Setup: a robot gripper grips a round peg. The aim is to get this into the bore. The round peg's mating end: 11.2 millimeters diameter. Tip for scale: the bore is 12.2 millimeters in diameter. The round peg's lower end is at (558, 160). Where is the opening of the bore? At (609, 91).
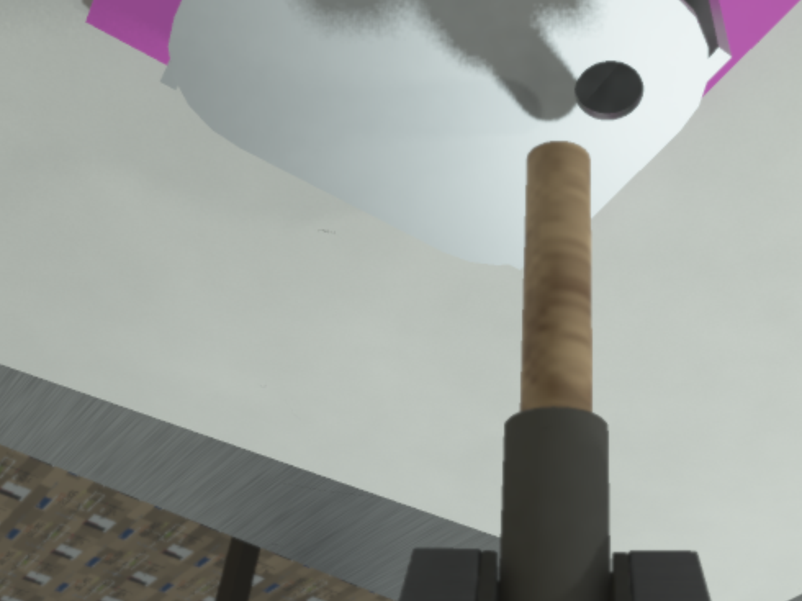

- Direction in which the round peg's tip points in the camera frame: [0.02, -0.91, 0.41]
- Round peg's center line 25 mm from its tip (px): (557, 287)
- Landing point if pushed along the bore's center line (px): (558, 121)
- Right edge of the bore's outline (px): (643, 89)
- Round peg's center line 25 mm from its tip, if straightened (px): (558, 260)

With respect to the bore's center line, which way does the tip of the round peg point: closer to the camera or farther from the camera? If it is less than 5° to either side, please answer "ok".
Closer

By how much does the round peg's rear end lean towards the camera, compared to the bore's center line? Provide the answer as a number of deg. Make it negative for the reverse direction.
-16.5

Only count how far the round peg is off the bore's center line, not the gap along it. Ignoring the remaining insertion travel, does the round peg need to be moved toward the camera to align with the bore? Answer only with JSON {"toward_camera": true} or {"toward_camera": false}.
{"toward_camera": true}

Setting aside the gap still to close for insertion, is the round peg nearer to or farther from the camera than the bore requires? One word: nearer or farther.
farther
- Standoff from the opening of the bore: 11.2 mm
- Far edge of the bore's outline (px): (609, 120)
